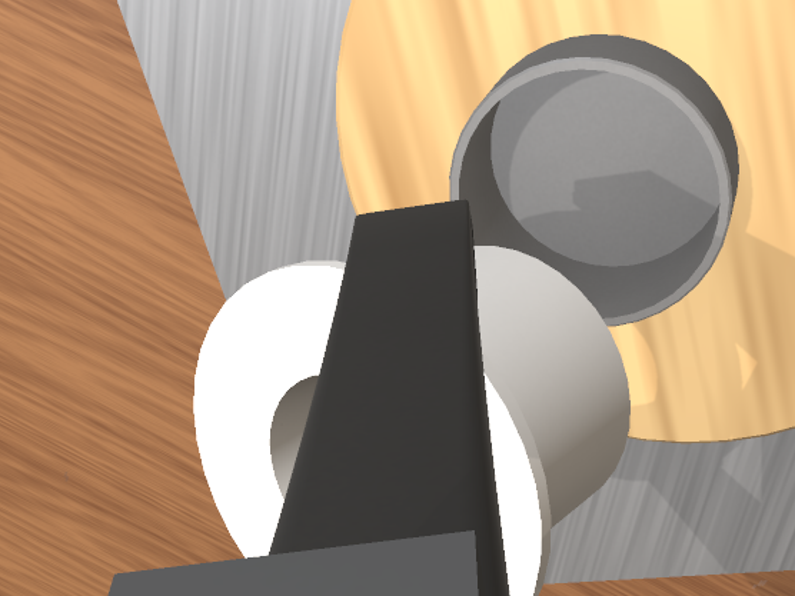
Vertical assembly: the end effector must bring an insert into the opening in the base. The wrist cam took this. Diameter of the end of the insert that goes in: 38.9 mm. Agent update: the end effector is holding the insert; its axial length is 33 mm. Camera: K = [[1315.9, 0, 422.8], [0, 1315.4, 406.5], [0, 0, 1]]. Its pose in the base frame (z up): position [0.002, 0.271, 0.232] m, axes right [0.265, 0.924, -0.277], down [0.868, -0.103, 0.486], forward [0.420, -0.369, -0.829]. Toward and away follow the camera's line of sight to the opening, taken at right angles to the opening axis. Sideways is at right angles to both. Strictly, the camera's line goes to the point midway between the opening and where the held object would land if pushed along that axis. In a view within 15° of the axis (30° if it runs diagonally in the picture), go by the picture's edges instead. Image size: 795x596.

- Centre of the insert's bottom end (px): [504, 382]
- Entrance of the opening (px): [585, 200]
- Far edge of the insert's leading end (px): [458, 482]
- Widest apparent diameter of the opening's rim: 262 px
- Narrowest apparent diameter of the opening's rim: 245 px
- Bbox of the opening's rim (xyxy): [460, 70, 719, 318]
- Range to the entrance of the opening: 20.5 cm
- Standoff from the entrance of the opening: 35 mm
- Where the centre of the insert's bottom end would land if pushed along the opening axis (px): [553, 280]
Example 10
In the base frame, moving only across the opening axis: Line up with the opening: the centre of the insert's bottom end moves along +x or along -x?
-x
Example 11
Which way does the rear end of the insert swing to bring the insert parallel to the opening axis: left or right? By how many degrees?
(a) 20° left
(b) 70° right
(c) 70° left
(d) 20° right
d
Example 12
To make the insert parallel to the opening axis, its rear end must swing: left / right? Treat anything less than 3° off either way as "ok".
Right
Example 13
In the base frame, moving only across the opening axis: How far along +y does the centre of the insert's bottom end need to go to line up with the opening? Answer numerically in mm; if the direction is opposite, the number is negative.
8
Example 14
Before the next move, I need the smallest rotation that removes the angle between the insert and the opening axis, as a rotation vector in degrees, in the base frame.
[-18, 9, 0]
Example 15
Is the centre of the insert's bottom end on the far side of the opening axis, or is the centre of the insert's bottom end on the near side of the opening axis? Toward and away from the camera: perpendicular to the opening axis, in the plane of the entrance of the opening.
Far side
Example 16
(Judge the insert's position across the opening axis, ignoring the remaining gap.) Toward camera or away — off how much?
15 mm away from the camera.
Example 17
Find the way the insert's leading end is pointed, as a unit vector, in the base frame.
[0.15, 0.31, -0.94]
